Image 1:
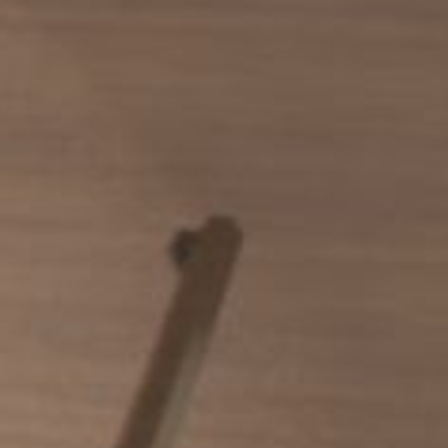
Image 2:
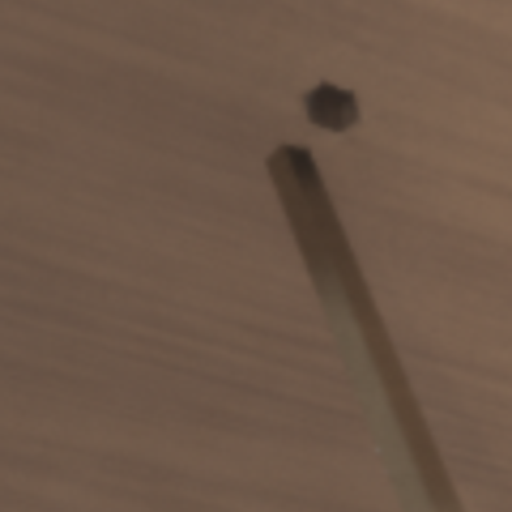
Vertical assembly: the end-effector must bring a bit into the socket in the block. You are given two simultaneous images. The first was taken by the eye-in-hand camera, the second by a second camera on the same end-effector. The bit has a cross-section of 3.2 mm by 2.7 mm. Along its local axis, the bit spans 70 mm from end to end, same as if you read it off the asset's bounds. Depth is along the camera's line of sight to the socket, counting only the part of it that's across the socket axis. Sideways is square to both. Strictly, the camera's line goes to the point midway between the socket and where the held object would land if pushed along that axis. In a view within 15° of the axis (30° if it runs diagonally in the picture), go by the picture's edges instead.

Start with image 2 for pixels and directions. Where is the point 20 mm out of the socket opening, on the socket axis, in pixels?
[308, 303]
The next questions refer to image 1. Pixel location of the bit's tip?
[221, 232]
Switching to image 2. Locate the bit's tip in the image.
[290, 164]
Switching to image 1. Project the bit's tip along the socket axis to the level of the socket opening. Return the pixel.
[219, 216]
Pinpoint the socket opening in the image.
[193, 253]
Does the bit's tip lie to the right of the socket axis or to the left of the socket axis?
right
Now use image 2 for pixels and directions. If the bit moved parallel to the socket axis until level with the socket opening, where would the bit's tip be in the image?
[293, 140]
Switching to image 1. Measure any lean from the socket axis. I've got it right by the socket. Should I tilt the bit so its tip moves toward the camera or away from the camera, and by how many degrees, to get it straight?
Tip away from the camera, 4.8°
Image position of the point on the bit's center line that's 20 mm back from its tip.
[158, 408]
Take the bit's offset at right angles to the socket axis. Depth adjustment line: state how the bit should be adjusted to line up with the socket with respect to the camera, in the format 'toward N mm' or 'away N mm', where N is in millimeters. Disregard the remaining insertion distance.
away 3 mm
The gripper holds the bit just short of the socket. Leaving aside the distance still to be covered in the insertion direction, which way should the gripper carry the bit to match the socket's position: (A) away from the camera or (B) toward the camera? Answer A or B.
A
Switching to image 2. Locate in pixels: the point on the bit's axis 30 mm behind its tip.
[410, 456]
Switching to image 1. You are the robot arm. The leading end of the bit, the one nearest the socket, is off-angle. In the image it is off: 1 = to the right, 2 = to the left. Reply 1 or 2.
1
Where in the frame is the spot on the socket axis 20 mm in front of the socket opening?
[213, 398]
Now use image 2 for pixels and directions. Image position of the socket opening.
[331, 110]
